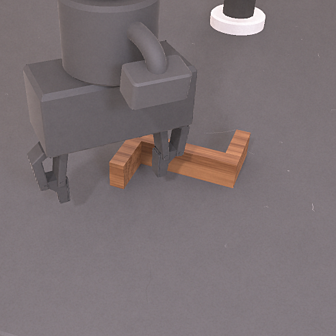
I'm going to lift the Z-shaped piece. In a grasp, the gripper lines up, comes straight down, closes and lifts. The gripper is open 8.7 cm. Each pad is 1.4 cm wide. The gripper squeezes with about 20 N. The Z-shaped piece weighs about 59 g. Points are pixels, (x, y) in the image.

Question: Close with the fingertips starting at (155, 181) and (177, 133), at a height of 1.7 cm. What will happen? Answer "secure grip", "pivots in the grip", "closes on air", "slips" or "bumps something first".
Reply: secure grip
